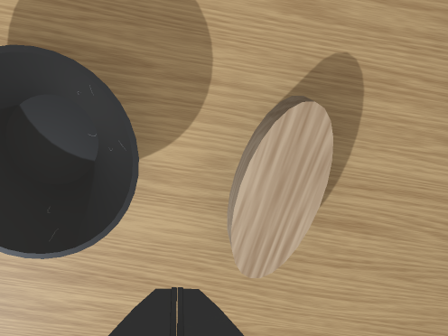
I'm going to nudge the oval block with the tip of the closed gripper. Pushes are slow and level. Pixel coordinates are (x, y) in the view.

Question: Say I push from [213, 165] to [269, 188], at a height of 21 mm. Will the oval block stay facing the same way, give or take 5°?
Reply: Yes
